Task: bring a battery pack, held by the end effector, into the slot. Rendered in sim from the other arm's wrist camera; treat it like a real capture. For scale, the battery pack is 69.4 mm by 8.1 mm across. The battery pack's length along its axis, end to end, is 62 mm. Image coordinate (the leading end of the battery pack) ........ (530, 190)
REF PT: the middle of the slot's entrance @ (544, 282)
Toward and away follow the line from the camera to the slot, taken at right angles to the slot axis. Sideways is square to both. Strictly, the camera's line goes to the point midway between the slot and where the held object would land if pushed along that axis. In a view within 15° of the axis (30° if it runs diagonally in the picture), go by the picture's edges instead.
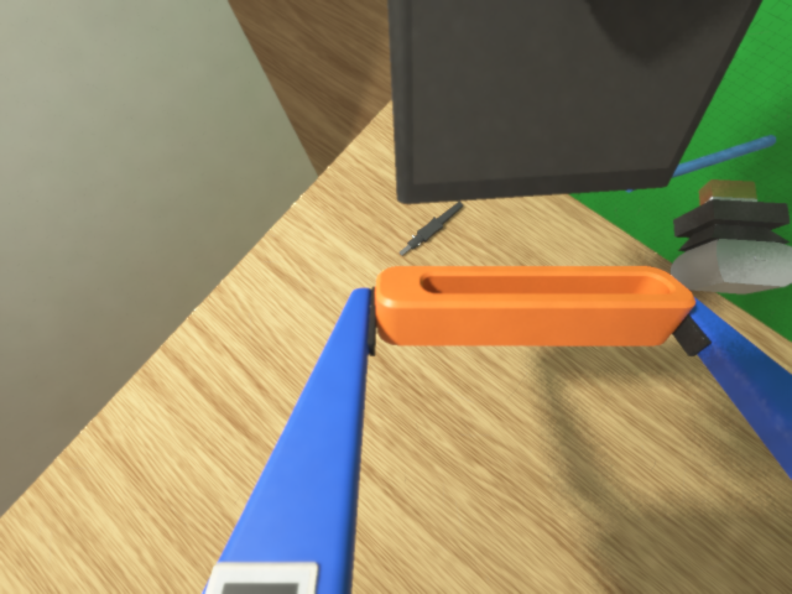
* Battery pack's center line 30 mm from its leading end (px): (565, 40)
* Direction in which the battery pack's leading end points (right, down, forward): [0.05, 0.77, 0.64]
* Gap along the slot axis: 23.7 mm
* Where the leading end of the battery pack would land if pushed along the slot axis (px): (509, 267)
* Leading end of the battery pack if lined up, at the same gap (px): (574, 202)
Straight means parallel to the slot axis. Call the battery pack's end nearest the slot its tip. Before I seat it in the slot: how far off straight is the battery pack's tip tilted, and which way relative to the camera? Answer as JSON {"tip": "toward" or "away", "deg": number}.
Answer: {"tip": "away", "deg": 2}
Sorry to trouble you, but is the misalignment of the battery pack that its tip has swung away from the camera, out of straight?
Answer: Yes
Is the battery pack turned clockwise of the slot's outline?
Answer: No.
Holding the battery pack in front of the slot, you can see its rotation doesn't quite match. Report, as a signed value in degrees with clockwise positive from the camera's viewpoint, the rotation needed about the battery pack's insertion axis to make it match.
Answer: +3 degrees
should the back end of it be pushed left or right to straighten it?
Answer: right
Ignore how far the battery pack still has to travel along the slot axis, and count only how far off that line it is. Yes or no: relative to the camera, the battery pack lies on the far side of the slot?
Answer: Yes
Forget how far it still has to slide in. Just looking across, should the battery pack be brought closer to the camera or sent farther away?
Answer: closer
